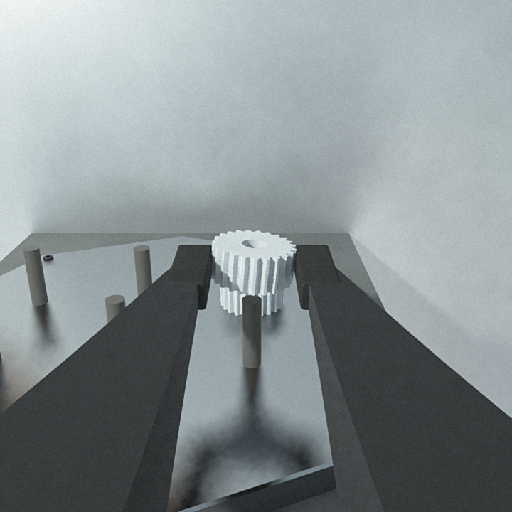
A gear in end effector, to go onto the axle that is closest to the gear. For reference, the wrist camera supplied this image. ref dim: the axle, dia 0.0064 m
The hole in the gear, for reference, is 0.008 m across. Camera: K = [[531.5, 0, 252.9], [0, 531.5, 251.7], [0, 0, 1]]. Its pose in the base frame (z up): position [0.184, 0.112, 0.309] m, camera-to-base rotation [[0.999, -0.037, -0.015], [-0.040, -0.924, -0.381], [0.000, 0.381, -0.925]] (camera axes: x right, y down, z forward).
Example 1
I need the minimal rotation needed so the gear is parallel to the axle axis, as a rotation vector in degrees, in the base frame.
[2, 0, 5]
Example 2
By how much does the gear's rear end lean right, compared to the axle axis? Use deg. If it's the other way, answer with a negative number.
4.7
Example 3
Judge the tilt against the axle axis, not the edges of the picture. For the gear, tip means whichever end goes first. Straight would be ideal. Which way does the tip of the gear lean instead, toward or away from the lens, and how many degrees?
Toward the lens, 1.5°
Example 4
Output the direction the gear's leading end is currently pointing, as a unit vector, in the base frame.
[-0.12, -0.99, 0.03]
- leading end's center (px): [251, 277]
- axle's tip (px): [251, 299]
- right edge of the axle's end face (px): [261, 299]
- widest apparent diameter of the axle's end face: 20 px
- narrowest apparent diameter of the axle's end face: 9 px
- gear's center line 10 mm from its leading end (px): [254, 248]
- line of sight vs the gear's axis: 66.5°
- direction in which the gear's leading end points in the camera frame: [-0.08, 0.93, 0.36]
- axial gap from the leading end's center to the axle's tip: 7.8 mm
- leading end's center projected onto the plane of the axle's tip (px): [251, 299]
